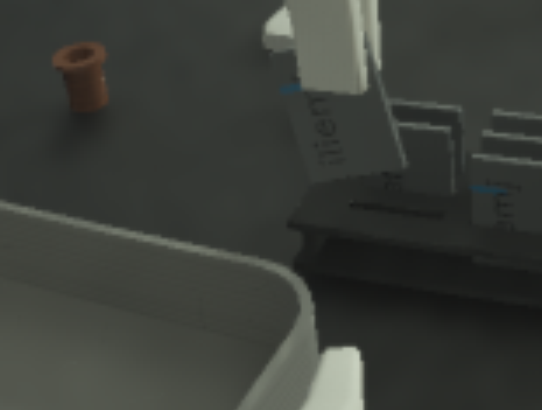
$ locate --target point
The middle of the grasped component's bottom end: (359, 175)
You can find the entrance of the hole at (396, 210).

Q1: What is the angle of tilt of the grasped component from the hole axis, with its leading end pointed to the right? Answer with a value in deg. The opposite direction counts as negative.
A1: 12.0

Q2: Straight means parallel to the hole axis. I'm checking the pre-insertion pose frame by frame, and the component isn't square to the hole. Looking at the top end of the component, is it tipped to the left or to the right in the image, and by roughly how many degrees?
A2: To the left, about 12.0°

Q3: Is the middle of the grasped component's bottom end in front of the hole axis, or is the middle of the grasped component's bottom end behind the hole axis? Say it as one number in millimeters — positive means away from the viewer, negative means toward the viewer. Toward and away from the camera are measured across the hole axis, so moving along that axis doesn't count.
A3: -20

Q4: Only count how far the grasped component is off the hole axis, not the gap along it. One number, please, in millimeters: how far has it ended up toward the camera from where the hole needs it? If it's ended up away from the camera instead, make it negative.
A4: +20 mm

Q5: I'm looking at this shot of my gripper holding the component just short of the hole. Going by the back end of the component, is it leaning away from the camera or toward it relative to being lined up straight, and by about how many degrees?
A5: Away from the camera, 14.6°

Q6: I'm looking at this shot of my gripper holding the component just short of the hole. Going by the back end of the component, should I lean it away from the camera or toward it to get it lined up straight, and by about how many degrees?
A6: Toward the camera, 14.6°
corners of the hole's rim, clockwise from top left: (352, 200), (444, 213), (441, 219), (349, 206)
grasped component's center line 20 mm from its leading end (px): (332, 93)
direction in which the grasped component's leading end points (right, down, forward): [0.30, 0.92, 0.24]
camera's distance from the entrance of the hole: 29.7 cm
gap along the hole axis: 25 mm
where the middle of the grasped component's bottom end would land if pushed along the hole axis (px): (367, 261)
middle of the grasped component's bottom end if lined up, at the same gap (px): (389, 126)
